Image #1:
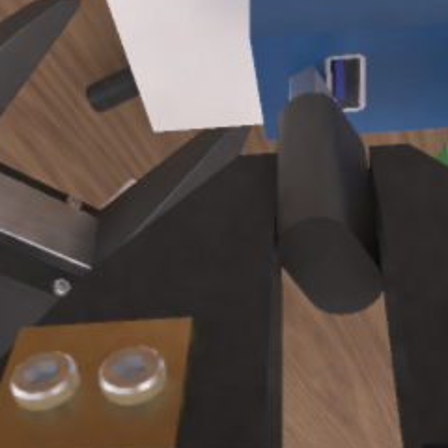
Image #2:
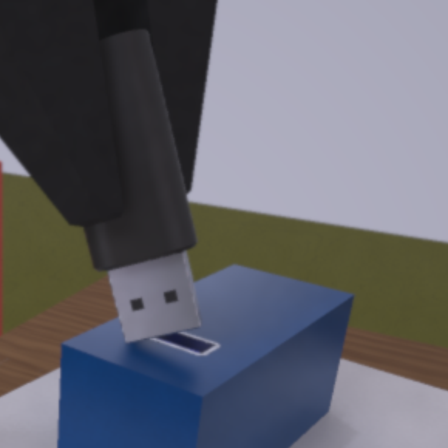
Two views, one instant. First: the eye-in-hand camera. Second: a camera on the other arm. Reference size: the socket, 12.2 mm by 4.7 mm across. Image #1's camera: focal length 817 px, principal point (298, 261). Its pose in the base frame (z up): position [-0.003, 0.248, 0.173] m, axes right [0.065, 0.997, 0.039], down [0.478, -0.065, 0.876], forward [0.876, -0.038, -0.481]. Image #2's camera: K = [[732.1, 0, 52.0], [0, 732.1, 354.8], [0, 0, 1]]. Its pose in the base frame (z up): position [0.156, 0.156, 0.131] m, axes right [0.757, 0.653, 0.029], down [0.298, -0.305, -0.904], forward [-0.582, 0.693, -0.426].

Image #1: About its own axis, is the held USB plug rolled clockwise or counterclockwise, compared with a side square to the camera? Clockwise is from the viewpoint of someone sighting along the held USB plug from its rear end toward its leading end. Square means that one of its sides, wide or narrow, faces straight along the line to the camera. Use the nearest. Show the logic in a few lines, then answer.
Across its leading end, its midline runs from (308, 106) to (331, 93)
Square to the camera, that would run from (306, 100) to (333, 98)
So it's rolled about 27° counterclockwise
=> Counterclockwise

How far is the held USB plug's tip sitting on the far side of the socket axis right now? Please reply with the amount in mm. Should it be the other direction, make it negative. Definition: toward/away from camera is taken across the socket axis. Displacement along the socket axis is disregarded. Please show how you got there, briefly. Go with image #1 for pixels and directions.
Image #1: leading end at (320, 99), socket at (345, 84)
Image #2: leading end at (164, 333), socket at (175, 338)
Let g be the gap along the axis, d the offset away from image #1's camera, and s the offset to the right in image #1
s ≈ -4.4 mm
In image #1 it looks 2.0 mm out along the axis: 0.76 g + 0.65 d + 0.01 s = 2.0
In image #2 it looks 0.7 mm out along the axis: 0.92 g - 0.19 d + 0.35 s = 0.7
Solving: g = 2.5 mm, d = 0.2 mm
=> 0.2

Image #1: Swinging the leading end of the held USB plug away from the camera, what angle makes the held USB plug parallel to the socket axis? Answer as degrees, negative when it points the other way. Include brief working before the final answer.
If it were straight, the held USB plug would be seen about 50° from end-on
It's seen about 28° from end-on
Its rear end leans 50 - 28 = 22° towards the camera, so its leading end points away from the camera
=> -22

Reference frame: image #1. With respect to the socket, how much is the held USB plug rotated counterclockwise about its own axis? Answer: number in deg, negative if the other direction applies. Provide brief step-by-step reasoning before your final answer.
Across its leading end, its midline runs from (308, 106) to (331, 93)
Matched to the socket, that would run from (306, 100) to (333, 98)
So it's rolled about 27° counterclockwise
=> 27

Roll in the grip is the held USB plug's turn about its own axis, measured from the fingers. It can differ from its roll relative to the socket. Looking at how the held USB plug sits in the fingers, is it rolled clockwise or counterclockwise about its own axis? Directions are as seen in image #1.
Counterclockwise
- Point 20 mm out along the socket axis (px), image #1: (354, 185)
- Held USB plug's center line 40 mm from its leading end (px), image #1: (329, 250)
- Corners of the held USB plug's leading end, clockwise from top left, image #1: (288, 77), (313, 63), (350, 120), (326, 133)
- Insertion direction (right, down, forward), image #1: [-0.04, -0.88, 0.48]
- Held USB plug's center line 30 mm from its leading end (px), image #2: (116, 141)
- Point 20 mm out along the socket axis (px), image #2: (189, 217)
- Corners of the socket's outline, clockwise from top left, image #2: (136, 332), (152, 324), (216, 345), (201, 354)
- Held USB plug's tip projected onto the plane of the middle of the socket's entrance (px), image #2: (162, 347)
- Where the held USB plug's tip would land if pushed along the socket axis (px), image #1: (319, 88)

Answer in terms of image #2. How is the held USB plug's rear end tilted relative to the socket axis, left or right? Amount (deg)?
Left, 19°

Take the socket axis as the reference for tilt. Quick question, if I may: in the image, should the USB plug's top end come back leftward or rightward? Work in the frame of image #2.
It should come back 19° rightward.

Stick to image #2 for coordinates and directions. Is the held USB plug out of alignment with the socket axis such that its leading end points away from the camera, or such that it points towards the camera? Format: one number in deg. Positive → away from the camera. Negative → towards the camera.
-12

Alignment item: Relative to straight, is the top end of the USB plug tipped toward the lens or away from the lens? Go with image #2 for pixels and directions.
The top end is tipped 12° away from the lens.
